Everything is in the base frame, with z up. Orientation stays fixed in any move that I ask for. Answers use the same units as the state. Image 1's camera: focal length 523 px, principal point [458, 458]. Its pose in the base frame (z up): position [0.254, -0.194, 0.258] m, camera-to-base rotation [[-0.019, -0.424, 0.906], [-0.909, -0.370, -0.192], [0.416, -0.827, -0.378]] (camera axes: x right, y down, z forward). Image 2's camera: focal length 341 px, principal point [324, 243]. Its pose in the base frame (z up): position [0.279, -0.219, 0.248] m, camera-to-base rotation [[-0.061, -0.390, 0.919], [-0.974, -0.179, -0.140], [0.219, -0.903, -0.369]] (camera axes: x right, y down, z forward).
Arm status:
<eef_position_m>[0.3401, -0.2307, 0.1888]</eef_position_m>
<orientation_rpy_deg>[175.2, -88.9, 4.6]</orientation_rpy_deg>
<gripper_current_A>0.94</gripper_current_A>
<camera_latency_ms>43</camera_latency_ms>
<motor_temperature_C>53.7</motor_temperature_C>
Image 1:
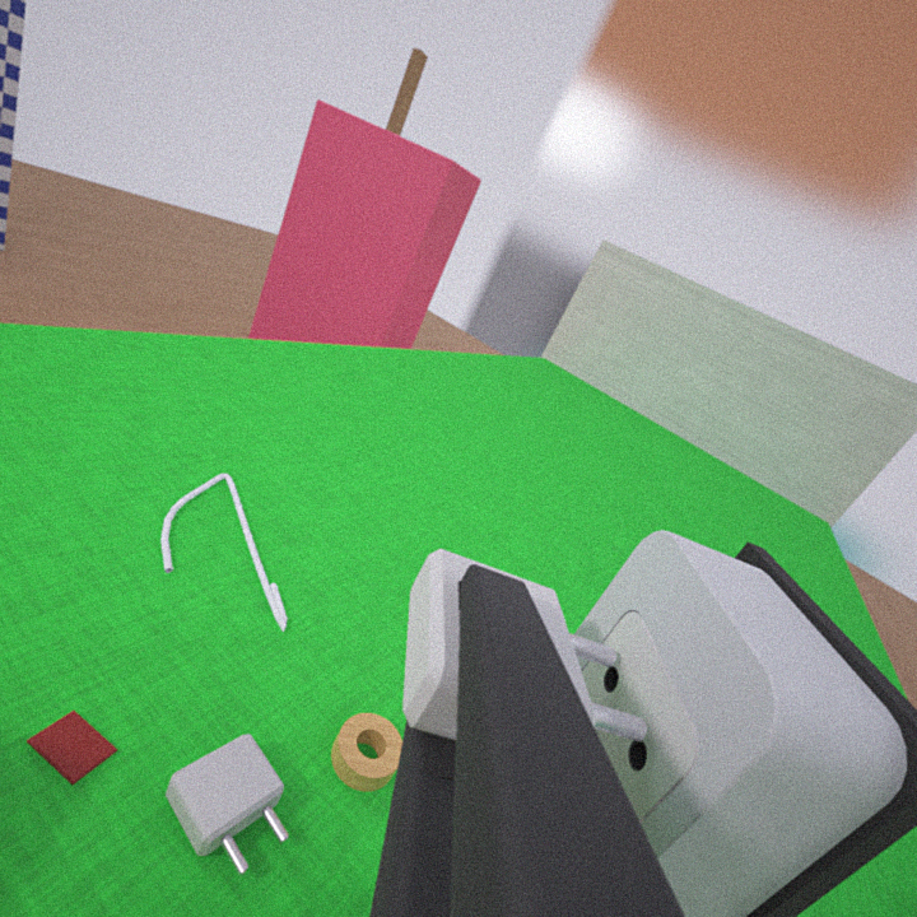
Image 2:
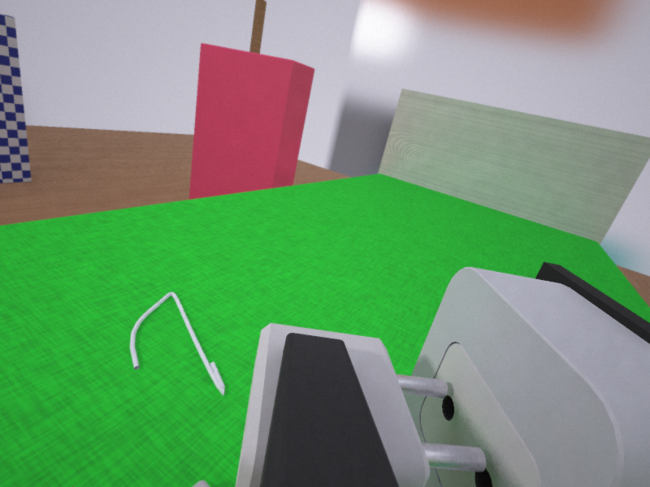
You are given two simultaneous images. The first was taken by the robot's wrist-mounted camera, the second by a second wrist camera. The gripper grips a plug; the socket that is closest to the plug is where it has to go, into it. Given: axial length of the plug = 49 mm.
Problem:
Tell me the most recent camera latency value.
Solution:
43 ms
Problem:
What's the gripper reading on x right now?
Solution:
0.3401 m
